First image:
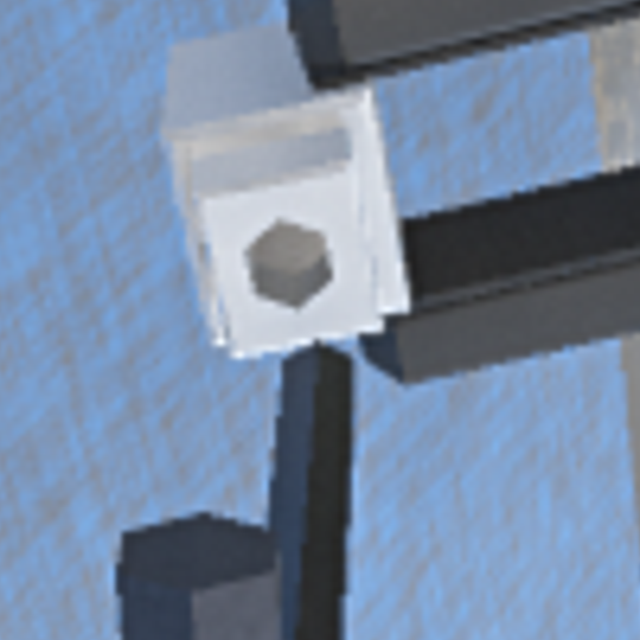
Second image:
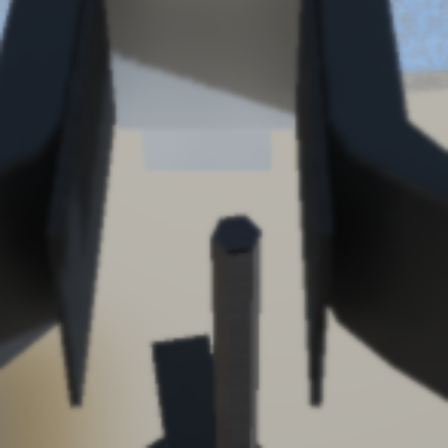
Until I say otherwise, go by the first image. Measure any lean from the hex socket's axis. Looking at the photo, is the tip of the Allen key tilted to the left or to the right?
To the right.

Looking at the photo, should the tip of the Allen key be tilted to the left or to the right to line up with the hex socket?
To the left.

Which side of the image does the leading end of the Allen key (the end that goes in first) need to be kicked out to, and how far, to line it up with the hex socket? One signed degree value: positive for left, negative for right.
2.7°

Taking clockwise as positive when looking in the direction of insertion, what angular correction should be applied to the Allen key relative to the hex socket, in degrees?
-9.9°

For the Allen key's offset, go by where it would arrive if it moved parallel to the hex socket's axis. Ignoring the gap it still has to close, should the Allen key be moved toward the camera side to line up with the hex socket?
Yes

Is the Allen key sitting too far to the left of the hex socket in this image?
No

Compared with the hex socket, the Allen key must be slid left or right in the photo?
Left
